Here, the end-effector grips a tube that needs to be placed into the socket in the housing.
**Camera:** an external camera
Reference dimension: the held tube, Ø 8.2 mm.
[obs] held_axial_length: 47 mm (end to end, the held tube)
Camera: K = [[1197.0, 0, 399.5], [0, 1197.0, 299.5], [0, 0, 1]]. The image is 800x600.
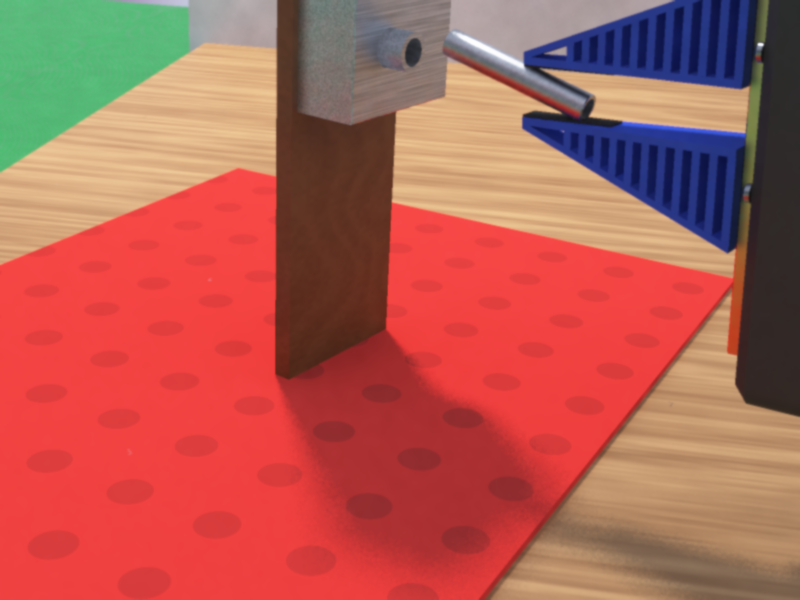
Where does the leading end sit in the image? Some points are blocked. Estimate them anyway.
(451, 42)
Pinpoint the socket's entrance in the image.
(413, 52)
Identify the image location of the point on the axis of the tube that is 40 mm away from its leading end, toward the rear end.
(566, 98)
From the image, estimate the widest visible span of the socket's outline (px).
29 px
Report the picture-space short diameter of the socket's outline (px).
16 px
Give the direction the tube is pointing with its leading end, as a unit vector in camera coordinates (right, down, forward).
[-0.78, -0.48, 0.41]
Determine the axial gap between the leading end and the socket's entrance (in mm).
10 mm
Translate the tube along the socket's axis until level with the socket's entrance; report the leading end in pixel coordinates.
(421, 36)
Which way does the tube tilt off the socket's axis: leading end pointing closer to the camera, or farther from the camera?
closer
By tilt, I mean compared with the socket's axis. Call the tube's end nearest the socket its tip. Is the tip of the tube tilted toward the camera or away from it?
toward
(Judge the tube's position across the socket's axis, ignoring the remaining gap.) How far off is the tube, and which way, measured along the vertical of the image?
5 mm toward the top
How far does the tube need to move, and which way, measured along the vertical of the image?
5 mm toward the bottom
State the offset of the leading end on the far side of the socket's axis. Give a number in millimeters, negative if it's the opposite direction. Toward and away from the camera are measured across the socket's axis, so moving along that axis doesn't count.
3
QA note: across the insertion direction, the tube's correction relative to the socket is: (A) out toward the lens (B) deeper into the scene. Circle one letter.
A
